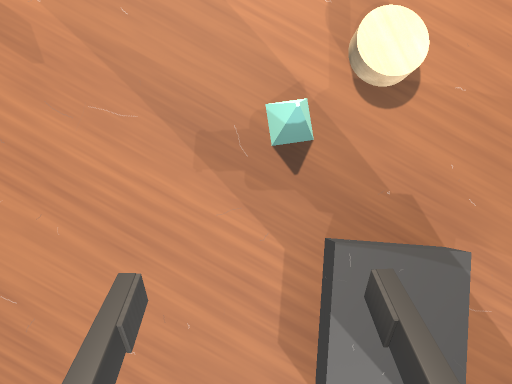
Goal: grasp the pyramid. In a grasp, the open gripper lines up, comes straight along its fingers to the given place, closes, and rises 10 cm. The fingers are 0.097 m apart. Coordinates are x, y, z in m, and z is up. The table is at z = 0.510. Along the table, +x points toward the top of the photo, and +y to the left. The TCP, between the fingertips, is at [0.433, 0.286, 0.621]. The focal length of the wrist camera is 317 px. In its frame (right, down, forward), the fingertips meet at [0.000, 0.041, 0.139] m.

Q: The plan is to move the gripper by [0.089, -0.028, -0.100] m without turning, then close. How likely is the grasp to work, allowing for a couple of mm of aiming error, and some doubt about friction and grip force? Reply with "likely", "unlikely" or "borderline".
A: borderline

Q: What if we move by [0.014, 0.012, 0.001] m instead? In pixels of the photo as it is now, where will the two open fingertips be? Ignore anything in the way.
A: [116, 254] and [340, 251]

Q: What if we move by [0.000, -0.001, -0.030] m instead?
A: [165, 272] and [348, 269]

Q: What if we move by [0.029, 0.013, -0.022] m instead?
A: [135, 218] and [325, 216]

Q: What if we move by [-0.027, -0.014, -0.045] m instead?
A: [194, 314] and [362, 311]
